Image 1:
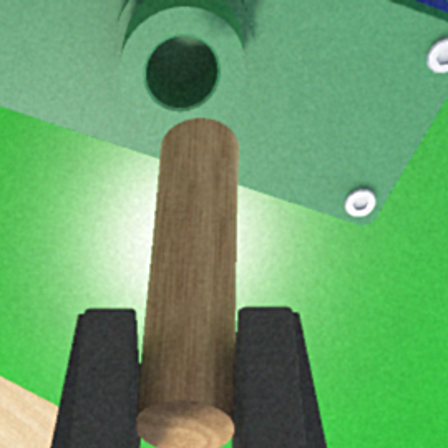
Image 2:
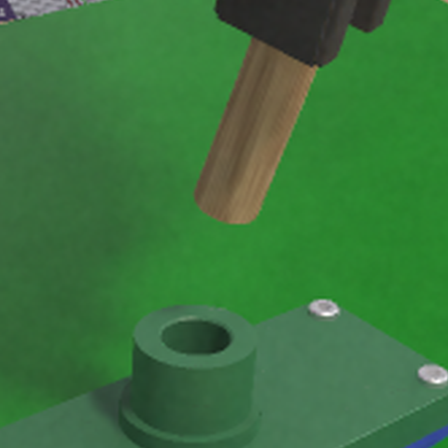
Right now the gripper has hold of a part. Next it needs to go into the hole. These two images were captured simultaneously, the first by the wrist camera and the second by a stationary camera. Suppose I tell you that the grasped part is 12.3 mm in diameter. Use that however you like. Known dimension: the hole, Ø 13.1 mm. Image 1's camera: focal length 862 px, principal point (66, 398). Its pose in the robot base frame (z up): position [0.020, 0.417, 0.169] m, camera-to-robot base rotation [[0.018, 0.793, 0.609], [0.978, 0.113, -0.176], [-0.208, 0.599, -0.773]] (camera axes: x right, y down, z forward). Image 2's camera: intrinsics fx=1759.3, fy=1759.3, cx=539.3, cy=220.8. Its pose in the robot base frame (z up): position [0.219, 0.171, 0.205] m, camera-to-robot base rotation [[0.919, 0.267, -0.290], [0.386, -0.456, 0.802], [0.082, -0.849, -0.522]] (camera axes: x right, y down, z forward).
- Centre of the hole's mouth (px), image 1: (181, 73)
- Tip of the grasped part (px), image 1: (199, 150)
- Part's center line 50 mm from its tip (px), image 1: (184, 412)
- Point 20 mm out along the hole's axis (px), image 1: (180, 115)
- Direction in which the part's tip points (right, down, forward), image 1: [0.12, -0.82, 0.56]
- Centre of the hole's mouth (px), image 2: (196, 335)
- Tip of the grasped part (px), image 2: (226, 202)
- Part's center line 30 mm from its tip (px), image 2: (277, 71)
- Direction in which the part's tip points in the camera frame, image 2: [-0.39, 0.75, 0.53]
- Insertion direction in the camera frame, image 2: [-0.15, 0.88, 0.45]
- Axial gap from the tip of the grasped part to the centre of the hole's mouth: 27.9 mm
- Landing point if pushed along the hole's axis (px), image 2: (216, 332)
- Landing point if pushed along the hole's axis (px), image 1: (197, 87)

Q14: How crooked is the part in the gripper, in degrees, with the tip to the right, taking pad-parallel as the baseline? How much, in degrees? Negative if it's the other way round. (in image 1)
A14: 2

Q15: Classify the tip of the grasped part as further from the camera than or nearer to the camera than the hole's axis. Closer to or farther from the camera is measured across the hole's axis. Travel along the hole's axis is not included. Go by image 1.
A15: Further

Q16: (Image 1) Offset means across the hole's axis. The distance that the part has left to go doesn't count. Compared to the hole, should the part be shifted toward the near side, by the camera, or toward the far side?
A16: Toward the near side, 2.7 mm.

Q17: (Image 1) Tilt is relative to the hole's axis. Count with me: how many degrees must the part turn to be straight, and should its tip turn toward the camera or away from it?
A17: 16 degrees, away from the camera.

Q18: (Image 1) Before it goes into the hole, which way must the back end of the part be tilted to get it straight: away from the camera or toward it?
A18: The back end must be tilted 16° toward the camera.

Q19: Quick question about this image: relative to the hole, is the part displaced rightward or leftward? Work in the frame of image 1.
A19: It's displaced rightward.

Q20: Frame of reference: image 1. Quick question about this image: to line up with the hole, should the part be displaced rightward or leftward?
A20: It should be displaced leftward.

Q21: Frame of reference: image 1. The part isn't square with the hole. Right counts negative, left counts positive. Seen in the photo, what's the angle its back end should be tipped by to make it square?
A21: -2°

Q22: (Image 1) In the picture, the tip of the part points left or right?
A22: right
